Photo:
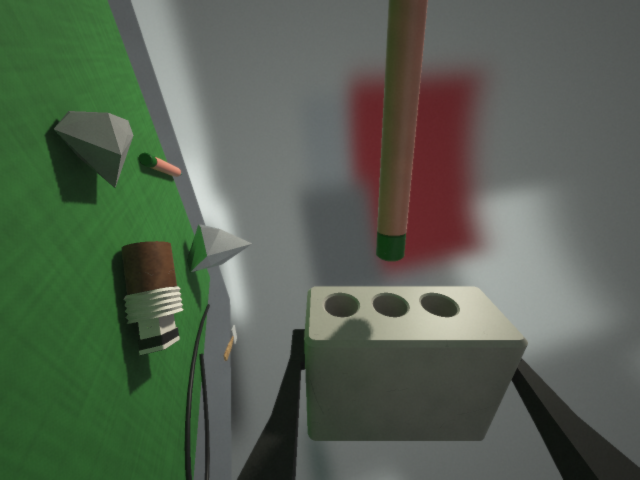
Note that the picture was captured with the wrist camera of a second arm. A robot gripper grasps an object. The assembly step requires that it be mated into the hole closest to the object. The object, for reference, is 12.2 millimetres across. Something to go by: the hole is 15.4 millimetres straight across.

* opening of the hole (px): (390, 304)
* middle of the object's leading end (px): (389, 256)
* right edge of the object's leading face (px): (401, 257)
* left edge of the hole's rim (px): (372, 300)
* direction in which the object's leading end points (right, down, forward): [0.03, 0.93, 0.36]
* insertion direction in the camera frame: [0.00, 0.90, 0.43]
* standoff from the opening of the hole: 20.3 mm
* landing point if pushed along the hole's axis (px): (384, 293)
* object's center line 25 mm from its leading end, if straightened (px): (396, 202)
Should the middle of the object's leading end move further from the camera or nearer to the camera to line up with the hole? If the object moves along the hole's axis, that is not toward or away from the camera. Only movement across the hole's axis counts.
nearer
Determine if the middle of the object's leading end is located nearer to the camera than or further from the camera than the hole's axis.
further
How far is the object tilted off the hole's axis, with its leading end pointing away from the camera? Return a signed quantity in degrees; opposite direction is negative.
-3.7
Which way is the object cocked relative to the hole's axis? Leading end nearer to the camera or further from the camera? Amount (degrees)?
3.7° nearer
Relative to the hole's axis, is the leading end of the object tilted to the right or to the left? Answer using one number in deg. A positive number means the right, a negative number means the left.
3.0
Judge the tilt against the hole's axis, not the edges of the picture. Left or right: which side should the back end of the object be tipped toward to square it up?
Right
